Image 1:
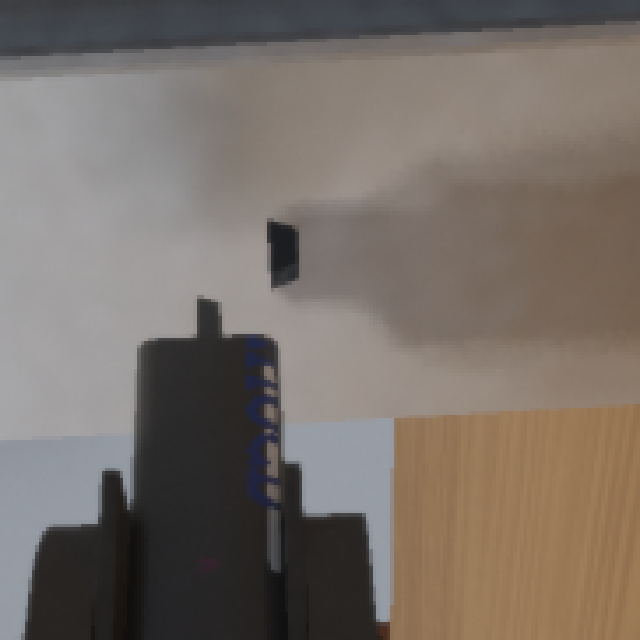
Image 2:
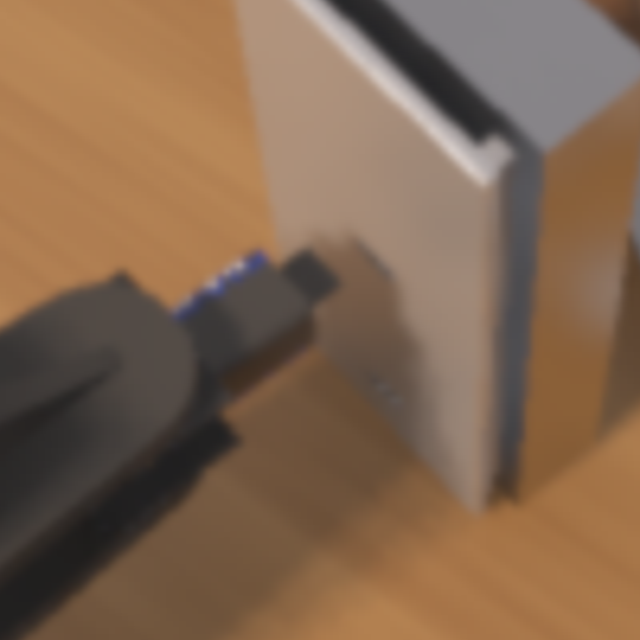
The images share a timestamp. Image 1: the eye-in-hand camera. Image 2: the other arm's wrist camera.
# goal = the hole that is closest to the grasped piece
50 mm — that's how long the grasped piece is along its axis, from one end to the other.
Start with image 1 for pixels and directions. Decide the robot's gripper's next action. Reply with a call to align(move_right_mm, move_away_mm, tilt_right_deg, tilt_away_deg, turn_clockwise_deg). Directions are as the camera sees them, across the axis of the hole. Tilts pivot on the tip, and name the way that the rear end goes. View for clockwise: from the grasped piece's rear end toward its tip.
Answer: align(6.1, -0.6, 1, -2, 0)
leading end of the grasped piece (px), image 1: (211, 323)
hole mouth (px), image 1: (283, 254)
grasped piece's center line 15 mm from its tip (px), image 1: (211, 479)
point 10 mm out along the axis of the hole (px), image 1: (289, 345)
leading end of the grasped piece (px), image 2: (327, 267)
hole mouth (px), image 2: (374, 258)
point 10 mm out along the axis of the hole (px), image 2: (312, 307)
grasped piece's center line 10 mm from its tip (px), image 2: (260, 315)
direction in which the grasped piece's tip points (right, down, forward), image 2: [0.77, -0.55, 0.33]
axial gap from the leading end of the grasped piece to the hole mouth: 6.9 mm
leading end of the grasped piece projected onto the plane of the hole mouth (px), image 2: (370, 233)
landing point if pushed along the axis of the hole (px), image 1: (210, 262)
